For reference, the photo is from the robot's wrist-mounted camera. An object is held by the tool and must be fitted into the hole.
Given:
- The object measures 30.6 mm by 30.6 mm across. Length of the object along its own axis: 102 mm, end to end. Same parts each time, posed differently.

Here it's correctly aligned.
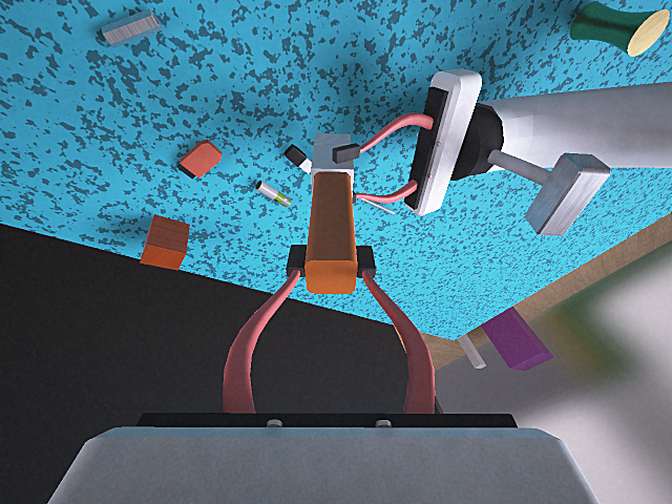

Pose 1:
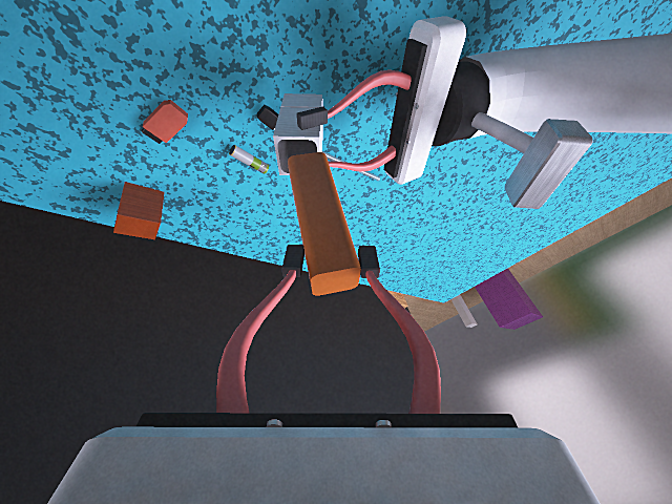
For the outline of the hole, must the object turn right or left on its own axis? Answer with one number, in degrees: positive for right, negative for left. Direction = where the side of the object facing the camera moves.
1
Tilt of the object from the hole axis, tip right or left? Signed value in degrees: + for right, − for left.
-14
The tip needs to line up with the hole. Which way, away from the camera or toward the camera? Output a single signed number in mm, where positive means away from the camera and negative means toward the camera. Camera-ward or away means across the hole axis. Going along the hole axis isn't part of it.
-2.8

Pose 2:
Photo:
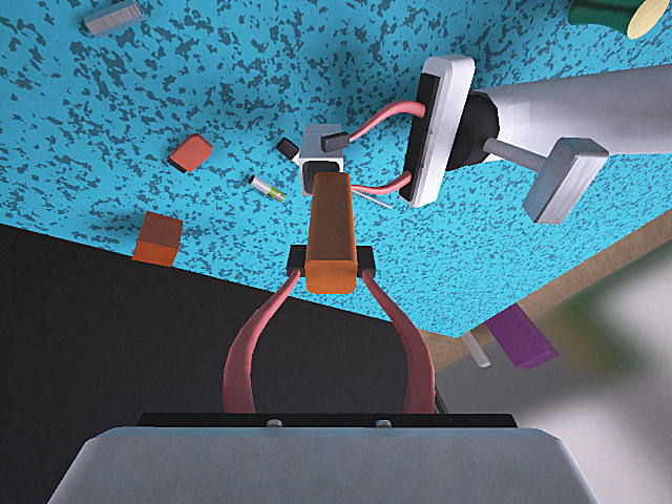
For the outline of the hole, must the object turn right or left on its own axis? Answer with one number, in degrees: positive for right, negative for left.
-1
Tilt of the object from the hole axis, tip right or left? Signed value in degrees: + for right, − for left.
0
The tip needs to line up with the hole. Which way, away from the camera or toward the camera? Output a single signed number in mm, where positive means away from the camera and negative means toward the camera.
-8.7

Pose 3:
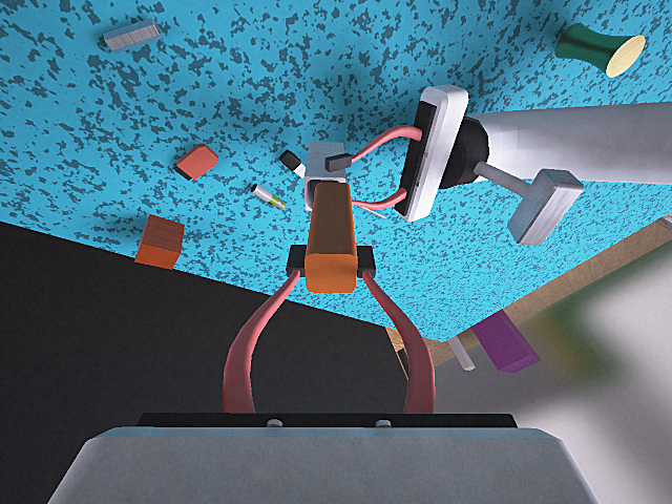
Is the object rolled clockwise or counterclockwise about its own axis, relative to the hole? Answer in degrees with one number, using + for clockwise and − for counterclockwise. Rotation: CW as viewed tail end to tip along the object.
-2
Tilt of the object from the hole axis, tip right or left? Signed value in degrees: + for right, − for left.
1
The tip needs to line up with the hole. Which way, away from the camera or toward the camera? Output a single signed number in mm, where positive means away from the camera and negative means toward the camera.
0.6

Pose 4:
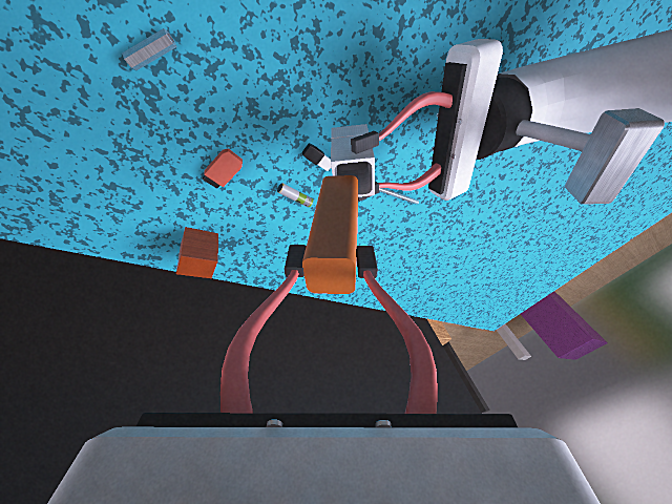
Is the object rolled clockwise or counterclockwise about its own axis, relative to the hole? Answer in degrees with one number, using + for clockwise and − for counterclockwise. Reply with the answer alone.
3
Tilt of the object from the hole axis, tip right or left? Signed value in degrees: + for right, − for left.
4
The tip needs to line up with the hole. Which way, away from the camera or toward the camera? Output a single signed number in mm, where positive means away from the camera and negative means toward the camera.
-10.0

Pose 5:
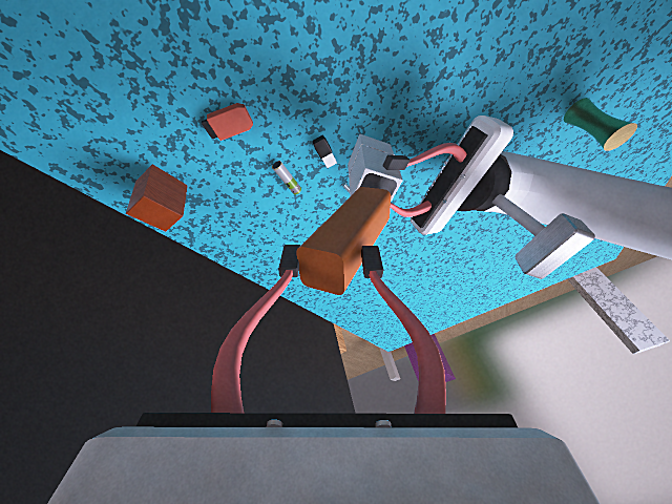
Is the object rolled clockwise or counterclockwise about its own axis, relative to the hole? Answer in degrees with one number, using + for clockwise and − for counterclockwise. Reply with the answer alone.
-23
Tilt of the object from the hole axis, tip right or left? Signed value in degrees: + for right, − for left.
21
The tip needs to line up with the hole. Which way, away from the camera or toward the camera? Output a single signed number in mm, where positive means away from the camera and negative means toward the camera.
-3.4
